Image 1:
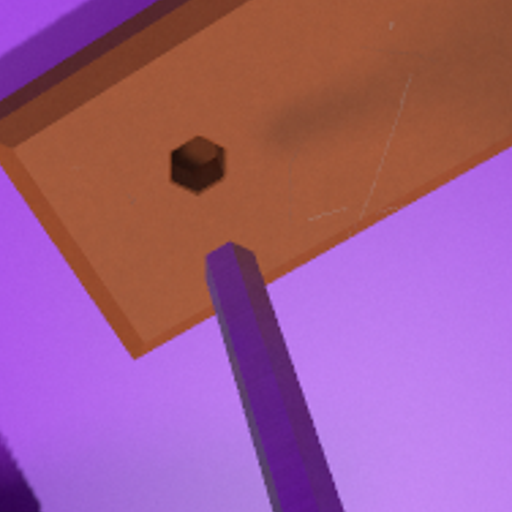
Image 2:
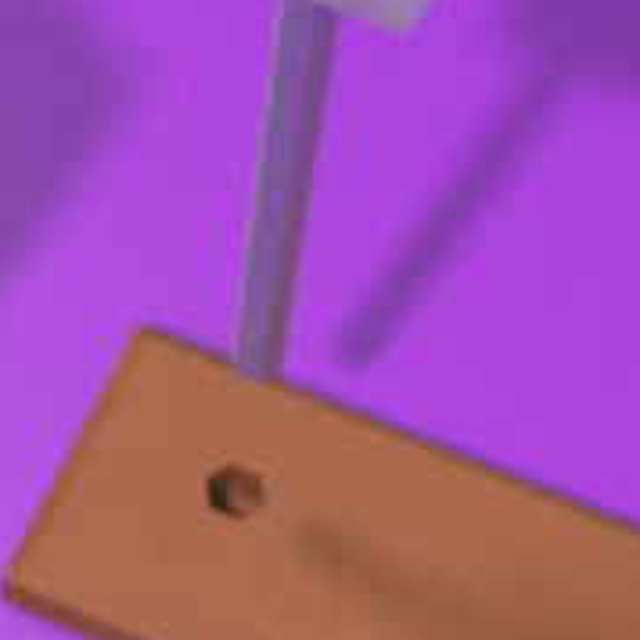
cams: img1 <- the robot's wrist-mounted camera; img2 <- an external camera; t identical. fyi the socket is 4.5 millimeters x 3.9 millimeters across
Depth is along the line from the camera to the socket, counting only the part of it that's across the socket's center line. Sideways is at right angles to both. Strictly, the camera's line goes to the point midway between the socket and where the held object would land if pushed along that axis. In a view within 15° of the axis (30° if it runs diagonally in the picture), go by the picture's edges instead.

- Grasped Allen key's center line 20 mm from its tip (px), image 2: [281, 191]
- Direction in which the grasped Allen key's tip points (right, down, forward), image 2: [-0.03, 0.50, 0.87]
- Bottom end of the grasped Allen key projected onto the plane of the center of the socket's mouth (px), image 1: [196, 163]
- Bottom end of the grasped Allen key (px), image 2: [255, 361]
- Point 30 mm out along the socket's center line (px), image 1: [257, 351]
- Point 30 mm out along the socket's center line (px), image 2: [269, 264]
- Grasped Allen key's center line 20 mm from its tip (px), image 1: [276, 411]
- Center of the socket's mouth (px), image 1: [198, 165]
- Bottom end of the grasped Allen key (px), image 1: [229, 264]
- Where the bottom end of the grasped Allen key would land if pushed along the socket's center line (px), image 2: [237, 488]
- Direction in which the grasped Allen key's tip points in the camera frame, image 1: [0.05, -0.53, 0.85]
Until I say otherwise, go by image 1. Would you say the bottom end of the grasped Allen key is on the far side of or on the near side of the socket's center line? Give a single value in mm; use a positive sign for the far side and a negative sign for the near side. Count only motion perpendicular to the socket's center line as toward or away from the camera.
0
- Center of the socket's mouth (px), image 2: [236, 490]
